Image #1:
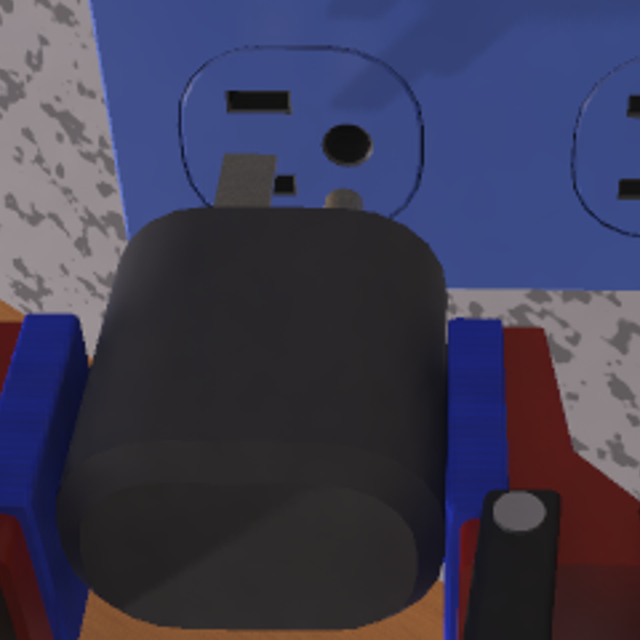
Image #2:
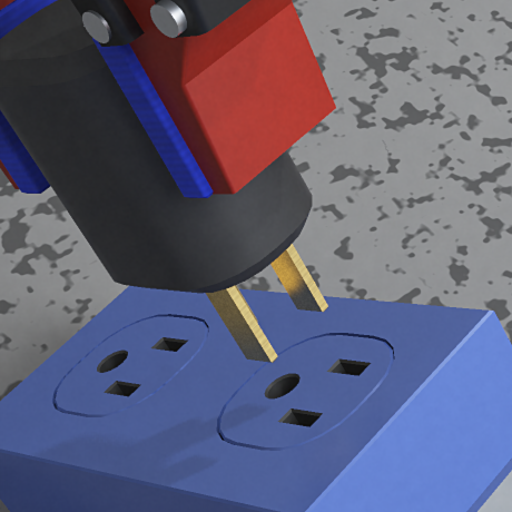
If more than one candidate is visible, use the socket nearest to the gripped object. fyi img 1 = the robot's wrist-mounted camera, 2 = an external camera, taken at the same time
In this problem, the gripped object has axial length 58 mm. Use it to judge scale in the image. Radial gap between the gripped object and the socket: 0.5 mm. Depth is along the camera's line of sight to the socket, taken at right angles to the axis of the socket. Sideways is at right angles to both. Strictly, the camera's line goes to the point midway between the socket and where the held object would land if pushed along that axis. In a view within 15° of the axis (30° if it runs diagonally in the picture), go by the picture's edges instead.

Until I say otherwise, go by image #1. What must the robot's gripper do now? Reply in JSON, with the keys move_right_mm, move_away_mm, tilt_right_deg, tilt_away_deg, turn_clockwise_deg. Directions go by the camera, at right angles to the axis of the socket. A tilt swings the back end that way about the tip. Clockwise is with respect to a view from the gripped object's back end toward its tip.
{"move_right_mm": -0.2, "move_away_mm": 0.0, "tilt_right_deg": 0, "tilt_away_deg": 0, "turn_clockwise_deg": 0}
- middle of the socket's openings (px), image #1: (302, 145)
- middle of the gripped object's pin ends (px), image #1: (296, 201)
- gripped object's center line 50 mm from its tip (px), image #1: (257, 499)
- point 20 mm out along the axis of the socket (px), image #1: (290, 239)
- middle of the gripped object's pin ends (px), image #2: (268, 331)
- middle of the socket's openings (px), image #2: (304, 389)
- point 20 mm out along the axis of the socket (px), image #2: (246, 294)
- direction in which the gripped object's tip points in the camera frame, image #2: [0.37, 0.76, 0.54]
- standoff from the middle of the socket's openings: 12 mm
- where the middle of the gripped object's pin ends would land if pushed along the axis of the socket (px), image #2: (303, 389)
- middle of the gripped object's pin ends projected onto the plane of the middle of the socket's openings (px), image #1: (303, 145)
